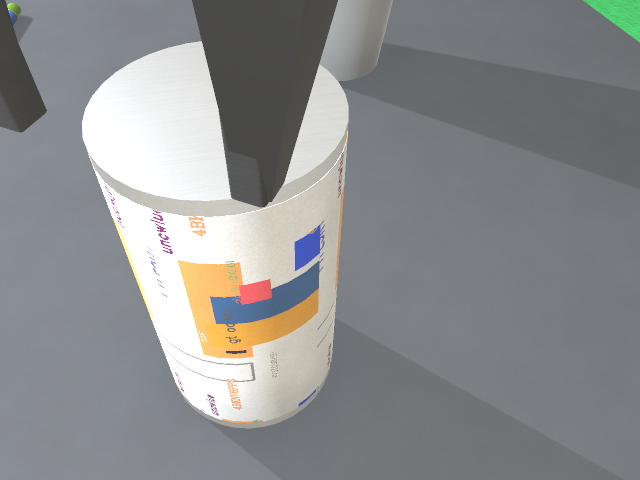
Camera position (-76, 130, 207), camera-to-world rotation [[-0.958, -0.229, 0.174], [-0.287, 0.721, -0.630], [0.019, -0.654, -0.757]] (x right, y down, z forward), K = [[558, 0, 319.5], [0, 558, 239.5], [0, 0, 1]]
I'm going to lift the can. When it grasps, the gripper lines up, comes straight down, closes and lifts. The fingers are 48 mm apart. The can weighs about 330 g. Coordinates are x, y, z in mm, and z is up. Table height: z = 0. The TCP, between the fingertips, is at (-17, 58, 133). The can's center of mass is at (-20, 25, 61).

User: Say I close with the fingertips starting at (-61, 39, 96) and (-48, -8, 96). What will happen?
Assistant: It slips out as the fingers close.
